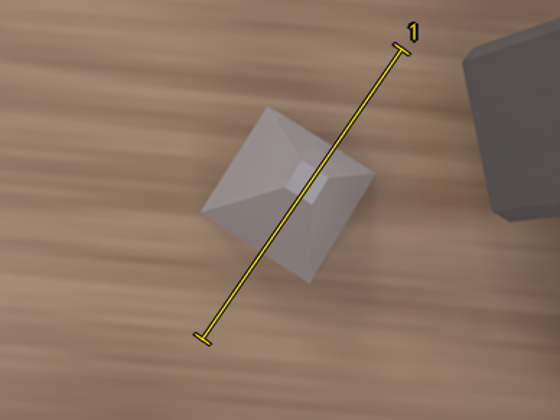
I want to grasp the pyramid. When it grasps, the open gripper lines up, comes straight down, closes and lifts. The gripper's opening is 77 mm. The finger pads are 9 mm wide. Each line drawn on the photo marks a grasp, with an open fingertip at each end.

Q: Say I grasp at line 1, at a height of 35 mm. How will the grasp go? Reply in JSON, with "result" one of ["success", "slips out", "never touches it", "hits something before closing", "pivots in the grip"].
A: {"result": "success"}
